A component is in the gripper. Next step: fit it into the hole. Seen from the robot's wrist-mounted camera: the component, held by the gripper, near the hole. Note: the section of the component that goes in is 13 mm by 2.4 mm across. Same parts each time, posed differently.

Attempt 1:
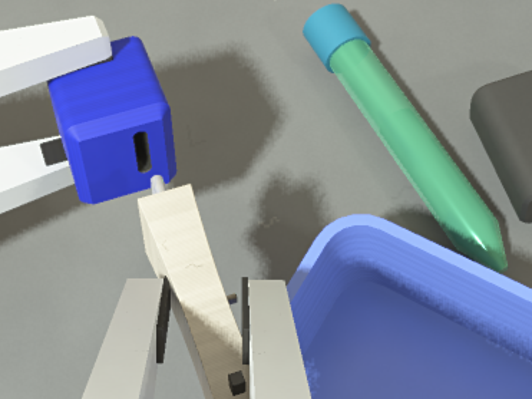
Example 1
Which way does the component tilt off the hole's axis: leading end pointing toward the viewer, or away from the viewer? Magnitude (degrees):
0 deg
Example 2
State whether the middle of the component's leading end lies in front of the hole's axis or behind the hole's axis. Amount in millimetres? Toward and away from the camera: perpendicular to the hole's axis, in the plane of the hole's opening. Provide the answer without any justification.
0.0 mm
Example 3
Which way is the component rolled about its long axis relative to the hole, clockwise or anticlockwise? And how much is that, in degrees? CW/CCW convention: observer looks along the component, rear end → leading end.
0 deg
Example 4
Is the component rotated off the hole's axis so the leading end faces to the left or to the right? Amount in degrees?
0 deg
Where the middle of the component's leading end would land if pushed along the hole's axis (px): (142, 152)
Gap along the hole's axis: 11.7 mm

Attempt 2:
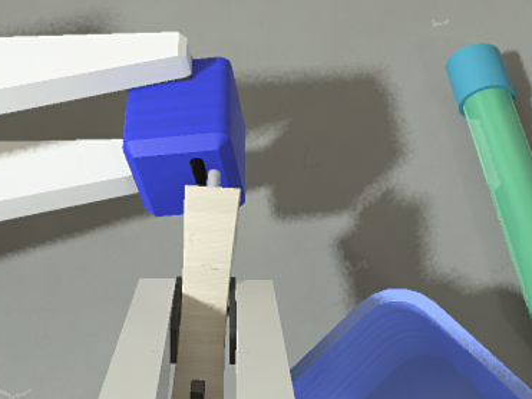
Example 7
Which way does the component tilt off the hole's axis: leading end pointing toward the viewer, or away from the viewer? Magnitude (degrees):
1 deg away
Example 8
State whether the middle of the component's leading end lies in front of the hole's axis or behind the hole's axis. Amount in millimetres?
1.7 mm in front
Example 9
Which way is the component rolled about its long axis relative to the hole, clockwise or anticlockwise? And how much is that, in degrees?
11 deg clockwise
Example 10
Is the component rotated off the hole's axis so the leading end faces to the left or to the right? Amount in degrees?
2 deg right
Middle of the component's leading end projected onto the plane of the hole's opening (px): (214, 173)
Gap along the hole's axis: 3.8 mm

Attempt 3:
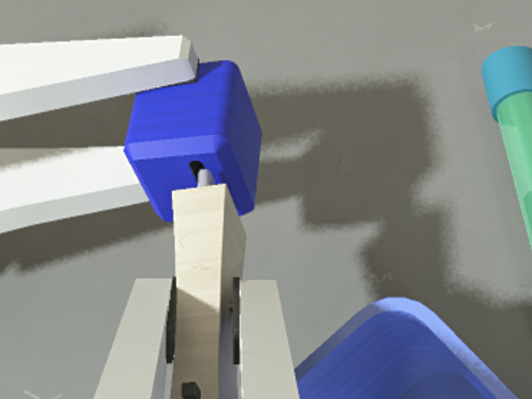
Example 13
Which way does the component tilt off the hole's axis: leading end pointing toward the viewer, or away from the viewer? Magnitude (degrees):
0 deg
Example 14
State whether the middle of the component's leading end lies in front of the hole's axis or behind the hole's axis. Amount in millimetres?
0.9 mm in front
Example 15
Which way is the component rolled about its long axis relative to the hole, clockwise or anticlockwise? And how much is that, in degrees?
2 deg clockwise
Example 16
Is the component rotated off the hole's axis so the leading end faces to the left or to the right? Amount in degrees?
5 deg left
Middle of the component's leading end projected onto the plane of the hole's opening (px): (212, 180)
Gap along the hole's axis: 1.8 mm

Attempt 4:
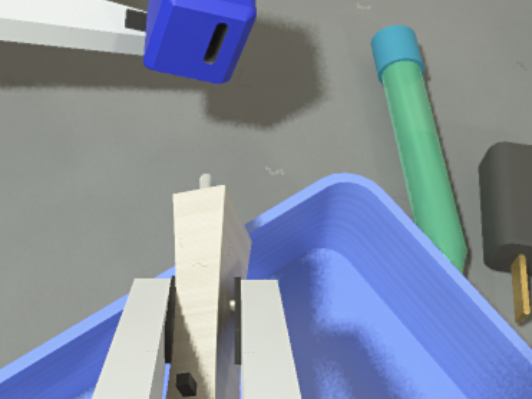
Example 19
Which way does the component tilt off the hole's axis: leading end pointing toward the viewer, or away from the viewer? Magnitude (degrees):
2 deg away
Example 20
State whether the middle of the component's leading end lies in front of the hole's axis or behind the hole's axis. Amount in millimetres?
0.0 mm
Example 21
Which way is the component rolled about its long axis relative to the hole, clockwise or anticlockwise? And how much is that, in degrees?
34 deg anticlockwise
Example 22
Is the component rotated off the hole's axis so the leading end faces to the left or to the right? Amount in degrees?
2 deg right
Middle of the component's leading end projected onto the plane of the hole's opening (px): (215, 43)
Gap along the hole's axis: 45.6 mm

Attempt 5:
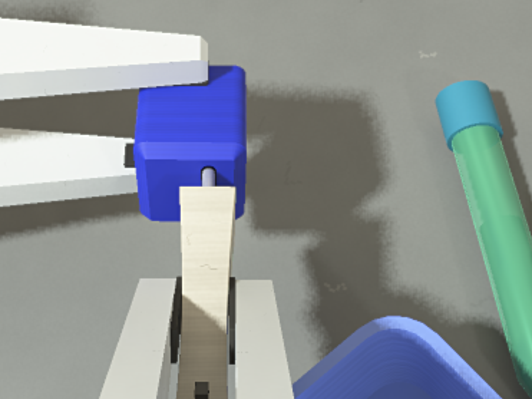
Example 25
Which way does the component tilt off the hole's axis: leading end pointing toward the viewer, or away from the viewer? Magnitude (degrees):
0 deg
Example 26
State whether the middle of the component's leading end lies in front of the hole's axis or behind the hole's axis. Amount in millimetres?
0.0 mm
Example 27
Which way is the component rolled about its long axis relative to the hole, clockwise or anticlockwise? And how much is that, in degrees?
0 deg
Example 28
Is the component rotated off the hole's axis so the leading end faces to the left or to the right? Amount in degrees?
0 deg
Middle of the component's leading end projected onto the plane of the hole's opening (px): (208, 186)
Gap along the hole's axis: 0.1 mm

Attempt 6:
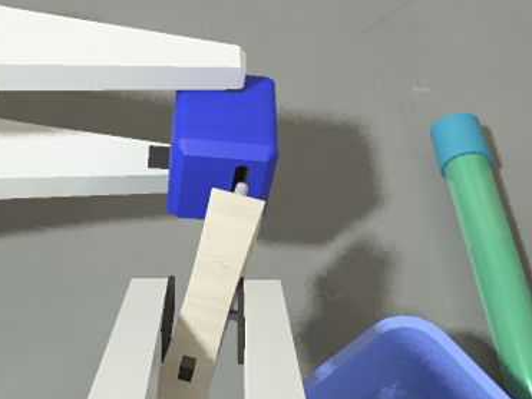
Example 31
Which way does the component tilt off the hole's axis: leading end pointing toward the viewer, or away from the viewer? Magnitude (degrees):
7 deg away
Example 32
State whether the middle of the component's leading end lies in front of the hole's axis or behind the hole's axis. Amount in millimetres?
5.2 mm in front
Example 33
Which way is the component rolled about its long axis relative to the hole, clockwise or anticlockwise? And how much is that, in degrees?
1 deg clockwise
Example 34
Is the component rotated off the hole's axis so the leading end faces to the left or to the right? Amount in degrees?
12 deg right
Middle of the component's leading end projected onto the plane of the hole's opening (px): (238, 170)
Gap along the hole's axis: 9.2 mm

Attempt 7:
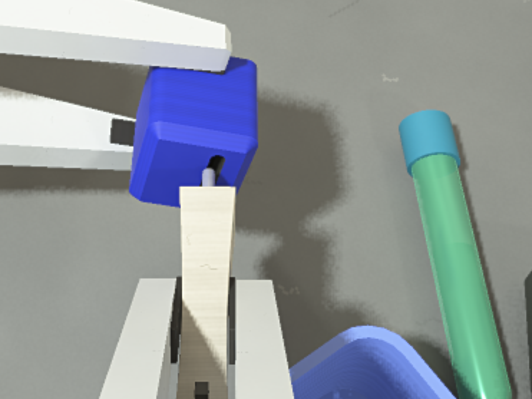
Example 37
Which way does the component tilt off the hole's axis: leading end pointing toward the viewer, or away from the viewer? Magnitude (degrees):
0 deg
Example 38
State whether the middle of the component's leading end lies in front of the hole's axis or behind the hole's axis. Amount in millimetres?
1.9 mm behind
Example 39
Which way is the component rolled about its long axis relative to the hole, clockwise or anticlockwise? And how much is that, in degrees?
14 deg anticlockwise
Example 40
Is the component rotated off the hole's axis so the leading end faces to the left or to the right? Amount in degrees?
0 deg
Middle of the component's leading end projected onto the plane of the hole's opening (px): (209, 181)
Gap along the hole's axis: 1.5 mm

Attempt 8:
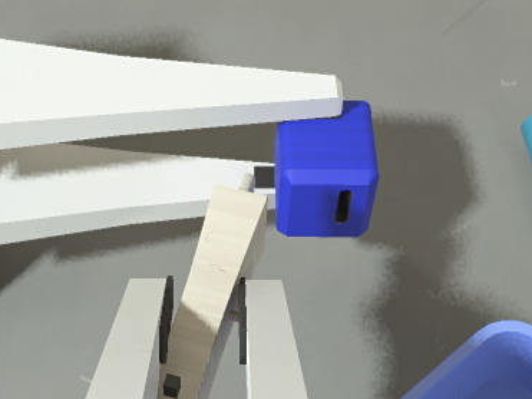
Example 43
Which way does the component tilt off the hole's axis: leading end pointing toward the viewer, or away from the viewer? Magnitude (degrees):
2 deg away
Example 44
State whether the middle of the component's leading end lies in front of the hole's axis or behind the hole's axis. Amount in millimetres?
27.3 mm in front
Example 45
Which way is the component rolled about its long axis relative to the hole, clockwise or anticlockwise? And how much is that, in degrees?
0 deg
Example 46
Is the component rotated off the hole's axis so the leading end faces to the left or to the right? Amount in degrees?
16 deg right
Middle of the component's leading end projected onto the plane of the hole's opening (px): (248, 137)
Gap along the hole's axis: 14.5 mm
